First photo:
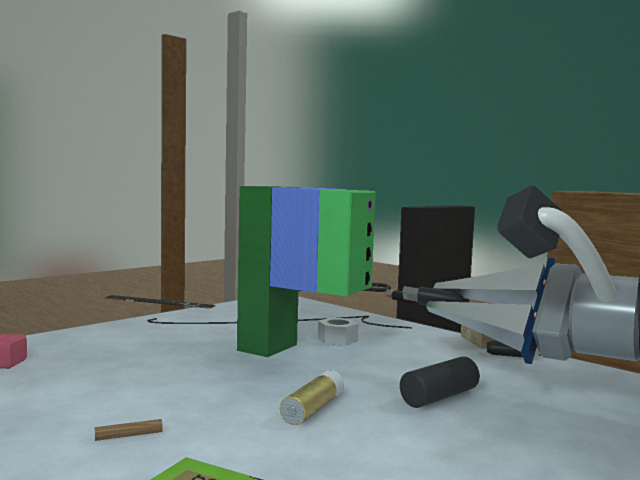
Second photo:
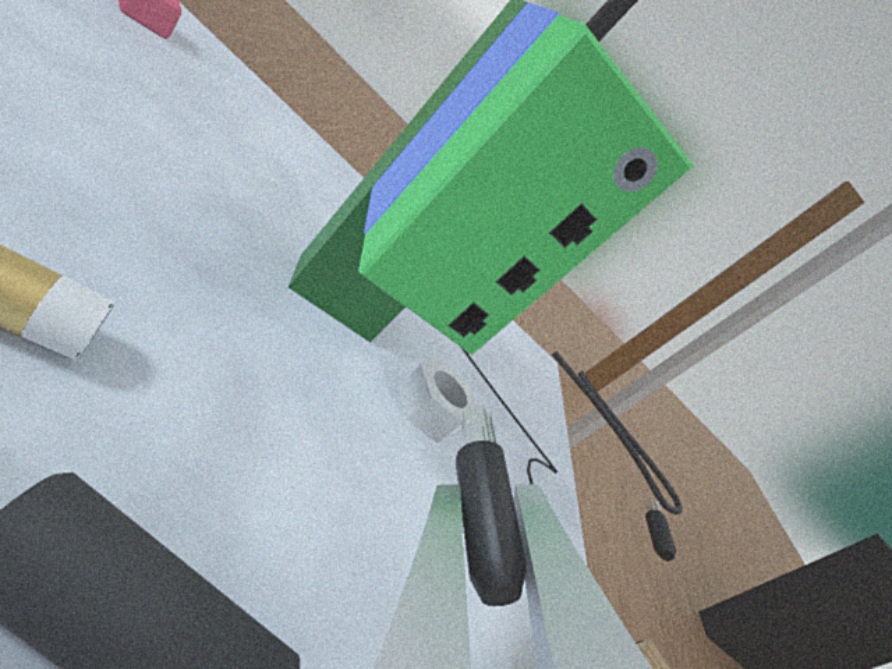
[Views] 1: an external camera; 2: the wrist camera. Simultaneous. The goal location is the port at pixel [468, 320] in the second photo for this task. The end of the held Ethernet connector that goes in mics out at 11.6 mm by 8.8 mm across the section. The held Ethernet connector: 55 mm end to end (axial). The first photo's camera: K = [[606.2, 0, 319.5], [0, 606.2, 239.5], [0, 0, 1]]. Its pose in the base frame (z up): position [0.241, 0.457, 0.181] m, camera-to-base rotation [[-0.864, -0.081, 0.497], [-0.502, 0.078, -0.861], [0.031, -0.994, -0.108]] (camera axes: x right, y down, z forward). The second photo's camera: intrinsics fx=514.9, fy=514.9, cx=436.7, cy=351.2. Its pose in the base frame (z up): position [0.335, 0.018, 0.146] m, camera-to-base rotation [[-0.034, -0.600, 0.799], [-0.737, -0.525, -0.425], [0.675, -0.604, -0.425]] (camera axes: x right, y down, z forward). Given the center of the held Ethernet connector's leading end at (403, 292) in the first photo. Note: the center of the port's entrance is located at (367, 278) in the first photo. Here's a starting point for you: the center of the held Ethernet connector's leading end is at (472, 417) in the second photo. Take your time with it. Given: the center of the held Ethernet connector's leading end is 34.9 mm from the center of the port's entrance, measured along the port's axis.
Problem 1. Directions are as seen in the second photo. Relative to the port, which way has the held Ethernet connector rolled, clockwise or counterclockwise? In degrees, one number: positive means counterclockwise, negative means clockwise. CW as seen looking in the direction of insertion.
42
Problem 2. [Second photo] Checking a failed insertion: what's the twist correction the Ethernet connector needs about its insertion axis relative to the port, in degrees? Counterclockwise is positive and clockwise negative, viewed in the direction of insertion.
-42°
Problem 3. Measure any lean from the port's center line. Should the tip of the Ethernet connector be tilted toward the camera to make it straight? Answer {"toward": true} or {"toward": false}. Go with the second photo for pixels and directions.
{"toward": false}
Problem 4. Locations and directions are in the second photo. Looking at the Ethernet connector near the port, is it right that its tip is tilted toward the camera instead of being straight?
Yes
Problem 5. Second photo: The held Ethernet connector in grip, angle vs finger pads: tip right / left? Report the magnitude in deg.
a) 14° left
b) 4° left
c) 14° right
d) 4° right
b
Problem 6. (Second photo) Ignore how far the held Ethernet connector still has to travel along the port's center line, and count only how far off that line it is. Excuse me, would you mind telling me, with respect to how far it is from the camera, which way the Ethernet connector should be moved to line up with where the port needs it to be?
Nearer the camera
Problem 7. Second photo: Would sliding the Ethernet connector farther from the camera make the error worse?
Yes
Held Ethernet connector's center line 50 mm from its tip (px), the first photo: (456, 301)
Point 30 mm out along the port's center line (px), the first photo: (396, 282)
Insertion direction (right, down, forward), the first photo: [-0.86, -0.08, 0.50]
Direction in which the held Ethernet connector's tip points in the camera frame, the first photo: [-0.91, -0.12, 0.40]
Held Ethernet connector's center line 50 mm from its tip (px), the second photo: (498, 575)
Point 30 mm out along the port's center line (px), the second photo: (476, 374)
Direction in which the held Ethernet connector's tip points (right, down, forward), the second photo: [-0.07, -0.68, 0.73]
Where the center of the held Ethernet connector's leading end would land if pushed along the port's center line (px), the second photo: (464, 351)
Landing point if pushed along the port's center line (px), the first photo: (370, 288)
